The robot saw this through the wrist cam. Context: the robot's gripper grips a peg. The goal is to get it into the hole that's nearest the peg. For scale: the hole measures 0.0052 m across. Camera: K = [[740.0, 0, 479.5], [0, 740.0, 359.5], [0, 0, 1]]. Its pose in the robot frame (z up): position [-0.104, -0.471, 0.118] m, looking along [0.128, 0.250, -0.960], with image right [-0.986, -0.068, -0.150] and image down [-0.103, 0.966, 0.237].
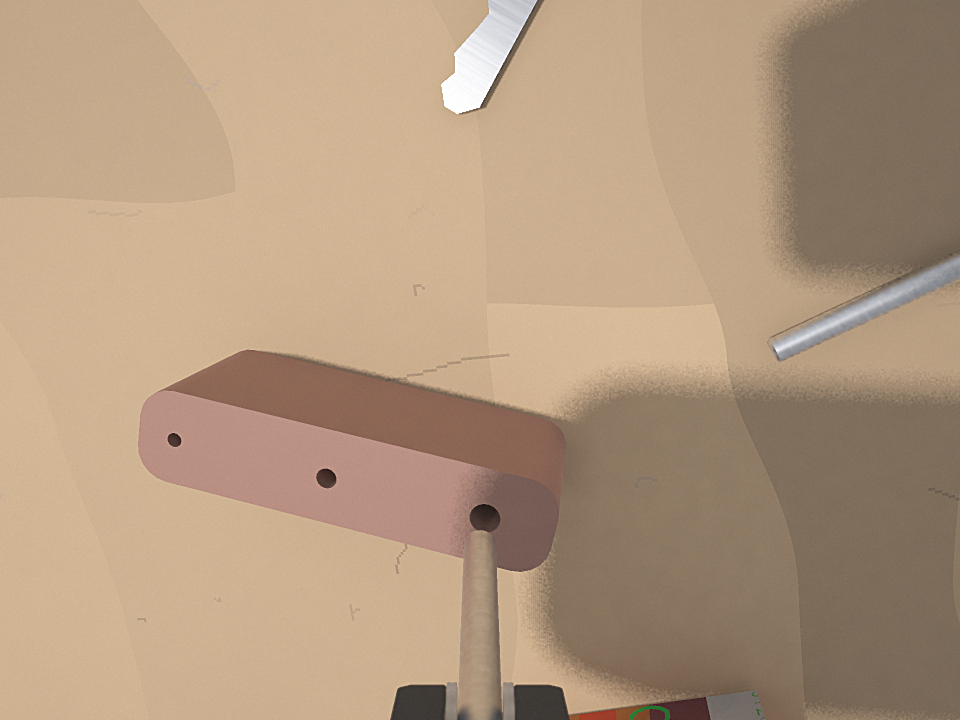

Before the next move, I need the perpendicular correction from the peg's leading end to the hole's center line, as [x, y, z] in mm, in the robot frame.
[0.7, 1.1, 0.0]

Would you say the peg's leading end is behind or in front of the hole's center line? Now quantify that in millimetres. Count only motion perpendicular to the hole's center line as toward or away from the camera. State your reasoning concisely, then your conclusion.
Tip at [479, 542], hole at [484, 518]
Gap along the axis ≈ 10.4 mm
Pushed straight in, it lands at [489, 513]
Its miss has a component of 6.5 px toward the viewer
Scale that way ≈ 5.46 px/mm
Offset = 6.5 / 5.46 = 1.2 mm
Final answer: in front, 1.2 mm

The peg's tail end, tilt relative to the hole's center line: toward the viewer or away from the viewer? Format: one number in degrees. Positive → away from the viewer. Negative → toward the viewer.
2

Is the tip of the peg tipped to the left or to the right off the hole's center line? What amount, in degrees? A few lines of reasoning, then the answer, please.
Tip at [479, 542]
30 mm back along its center line: [479, 685]
If it were straight, that would be at [440, 667]
The difference has a component of 43.3 px to the right
At about 8.81 px/mm, that's 43.3 / 8.81 = 4.9 mm
Its tail end leans asin(4.9 / 30) = 9° that way, so its tip points to the left
Final answer: left, 9°

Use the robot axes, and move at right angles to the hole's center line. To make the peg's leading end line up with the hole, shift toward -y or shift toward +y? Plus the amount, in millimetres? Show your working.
Move to the right ≈ -0.4 mm, along [-0.98, 0.21, 0.00]
Move away from the viewer ≈ 1.2 mm, along [0.21, 0.98, 0.00]
y: -0.4 × 0.21 + 1.2 × 0.98 = 1.1 mm
Final answer: +y, 1.1 mm

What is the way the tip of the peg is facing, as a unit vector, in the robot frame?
[0.15, -0.06, -0.99]
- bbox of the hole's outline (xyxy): [469, 504, 500, 532]
